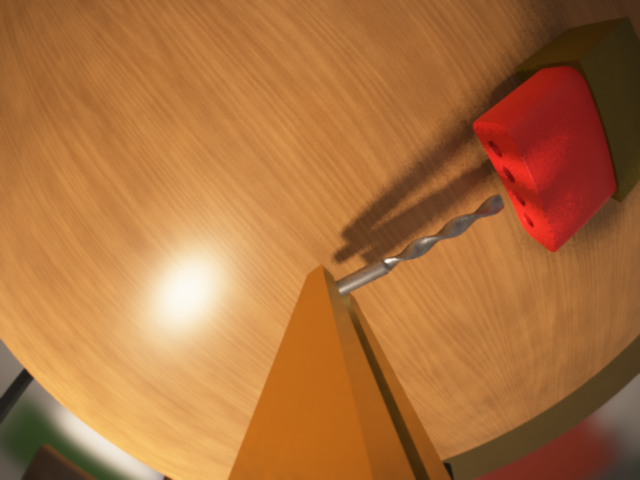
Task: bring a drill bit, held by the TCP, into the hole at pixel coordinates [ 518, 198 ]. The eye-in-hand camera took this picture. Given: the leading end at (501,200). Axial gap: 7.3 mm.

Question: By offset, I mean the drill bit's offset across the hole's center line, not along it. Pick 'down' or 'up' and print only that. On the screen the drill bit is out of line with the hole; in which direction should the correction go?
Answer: down
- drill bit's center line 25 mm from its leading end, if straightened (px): (442,246)
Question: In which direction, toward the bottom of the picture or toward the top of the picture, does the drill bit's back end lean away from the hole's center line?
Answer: up
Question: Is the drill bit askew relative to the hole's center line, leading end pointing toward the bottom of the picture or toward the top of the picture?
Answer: down
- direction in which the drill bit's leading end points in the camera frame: [0.81, -0.47, -0.36]
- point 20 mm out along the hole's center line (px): (476,233)
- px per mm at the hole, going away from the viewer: 0.9
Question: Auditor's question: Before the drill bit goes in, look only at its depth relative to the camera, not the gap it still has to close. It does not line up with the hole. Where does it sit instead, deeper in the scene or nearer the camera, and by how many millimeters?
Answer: Nearer the camera, 4.8 mm
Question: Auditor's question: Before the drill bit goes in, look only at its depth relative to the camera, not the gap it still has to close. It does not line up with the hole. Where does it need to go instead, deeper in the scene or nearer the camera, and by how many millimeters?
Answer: Deeper in the scene, 4.8 mm
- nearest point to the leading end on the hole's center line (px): (504,210)
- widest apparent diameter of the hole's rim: 18 px
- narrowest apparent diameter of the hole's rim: 6 px
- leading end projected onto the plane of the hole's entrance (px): (516,187)
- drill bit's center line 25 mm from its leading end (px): (437,237)
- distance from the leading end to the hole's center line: 5.8 mm
